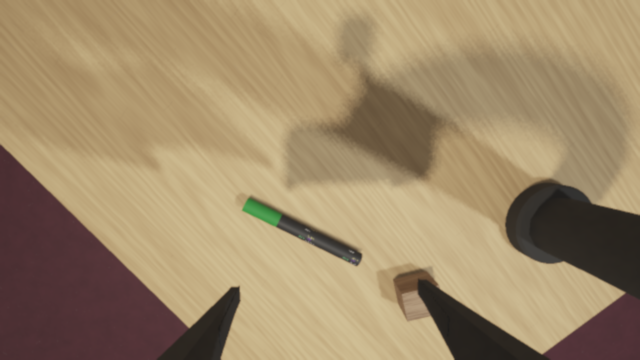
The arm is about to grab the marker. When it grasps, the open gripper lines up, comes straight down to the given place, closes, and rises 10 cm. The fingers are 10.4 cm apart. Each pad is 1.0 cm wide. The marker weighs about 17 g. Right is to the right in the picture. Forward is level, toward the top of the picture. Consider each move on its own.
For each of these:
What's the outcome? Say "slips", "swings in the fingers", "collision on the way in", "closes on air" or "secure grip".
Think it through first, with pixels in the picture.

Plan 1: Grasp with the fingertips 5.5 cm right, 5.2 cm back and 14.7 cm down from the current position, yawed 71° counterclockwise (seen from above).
Open fingertips: (353, 304) and (383, 220)
Their height above the table: 0.7 cm
Way in: clear.
Between the pads: nothing. They close 0.6 cm to the side of it.
Answer: closes on air

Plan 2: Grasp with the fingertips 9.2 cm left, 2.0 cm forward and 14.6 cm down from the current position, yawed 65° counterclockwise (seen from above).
Open fingertips: (216, 245) and (252, 158)
Their height above the table: 0.7 cm
Way in: clear.
Between the pads: nothing. They close 0.6 cm to the side of it.
Answer: closes on air
